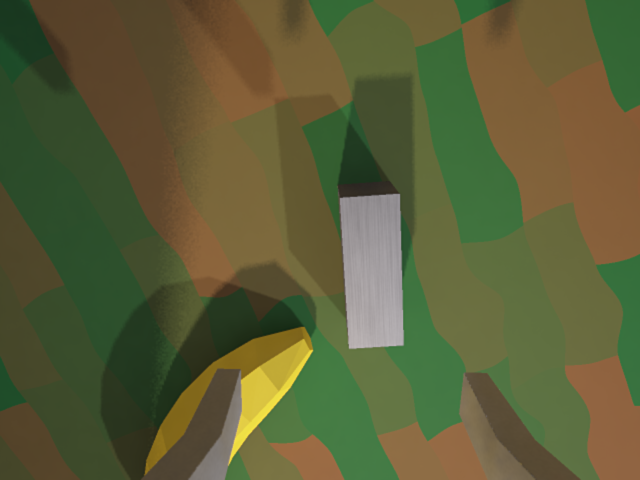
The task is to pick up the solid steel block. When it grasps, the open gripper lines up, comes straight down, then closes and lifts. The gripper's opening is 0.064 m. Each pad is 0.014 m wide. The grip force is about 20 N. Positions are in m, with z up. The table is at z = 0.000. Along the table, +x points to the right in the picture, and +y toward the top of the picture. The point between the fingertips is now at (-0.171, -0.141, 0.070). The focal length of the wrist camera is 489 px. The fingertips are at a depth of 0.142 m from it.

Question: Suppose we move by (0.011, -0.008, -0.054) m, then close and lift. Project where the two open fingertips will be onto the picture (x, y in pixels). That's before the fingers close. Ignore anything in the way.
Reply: (290, 329) and (450, 331)

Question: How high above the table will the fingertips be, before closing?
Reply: 0.016 m

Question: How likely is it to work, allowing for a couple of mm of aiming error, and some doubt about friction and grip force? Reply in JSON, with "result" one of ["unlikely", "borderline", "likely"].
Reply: {"result": "likely"}

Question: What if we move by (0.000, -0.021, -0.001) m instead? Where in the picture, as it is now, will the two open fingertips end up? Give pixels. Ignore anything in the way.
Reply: (244, 448) and (455, 451)

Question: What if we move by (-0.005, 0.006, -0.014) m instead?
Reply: (230, 348) and (434, 351)

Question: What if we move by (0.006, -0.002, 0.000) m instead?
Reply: (263, 397) and (482, 400)
